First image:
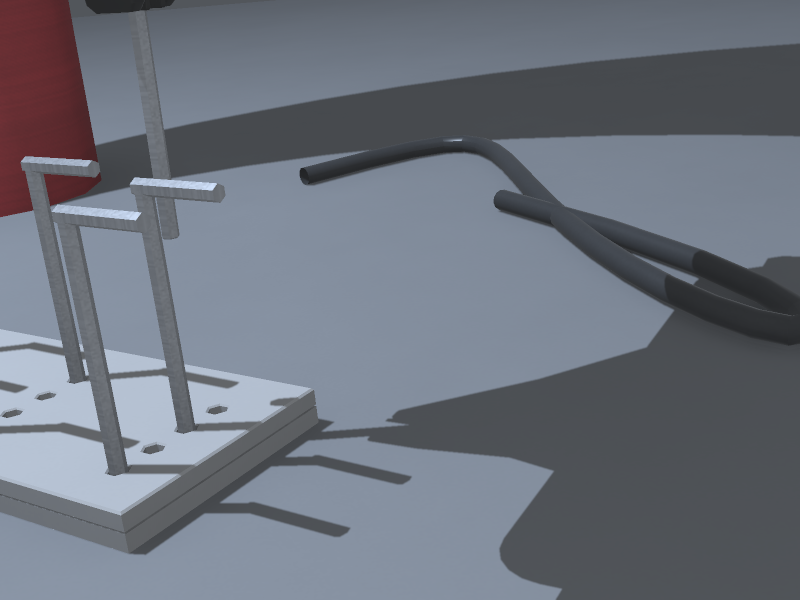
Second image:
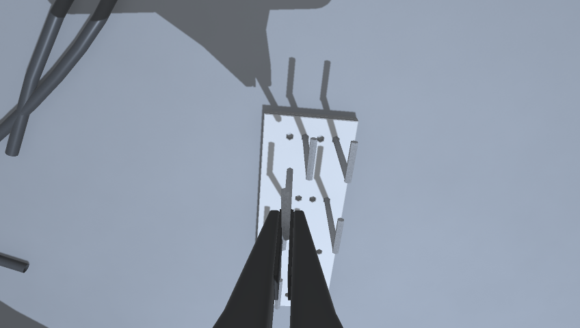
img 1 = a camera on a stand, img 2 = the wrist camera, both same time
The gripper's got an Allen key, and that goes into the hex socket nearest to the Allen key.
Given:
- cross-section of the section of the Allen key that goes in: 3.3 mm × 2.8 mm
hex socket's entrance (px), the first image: (217, 408)
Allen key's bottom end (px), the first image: (171, 237)
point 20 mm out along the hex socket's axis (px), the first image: (200, 310)
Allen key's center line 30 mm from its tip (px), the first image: (145, 70)
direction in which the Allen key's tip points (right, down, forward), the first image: [0.08, 0.95, 0.31]
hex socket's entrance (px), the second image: (289, 136)
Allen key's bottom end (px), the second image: (289, 170)
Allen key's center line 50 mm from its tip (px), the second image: (285, 235)
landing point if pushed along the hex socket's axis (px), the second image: (289, 143)
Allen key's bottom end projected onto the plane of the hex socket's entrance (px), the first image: (200, 406)
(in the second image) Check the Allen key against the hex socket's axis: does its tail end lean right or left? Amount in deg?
left, 2°
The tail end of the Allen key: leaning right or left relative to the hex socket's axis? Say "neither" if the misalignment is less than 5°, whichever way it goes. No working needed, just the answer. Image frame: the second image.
neither
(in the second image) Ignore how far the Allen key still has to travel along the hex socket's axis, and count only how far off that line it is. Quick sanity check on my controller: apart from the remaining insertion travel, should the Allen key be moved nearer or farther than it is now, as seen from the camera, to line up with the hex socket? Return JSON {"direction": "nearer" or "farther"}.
{"direction": "nearer"}
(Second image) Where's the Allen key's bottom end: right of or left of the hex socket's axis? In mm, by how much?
0.0 mm
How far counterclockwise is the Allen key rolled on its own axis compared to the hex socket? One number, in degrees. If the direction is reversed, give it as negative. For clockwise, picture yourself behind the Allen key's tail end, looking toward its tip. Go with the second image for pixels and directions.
5
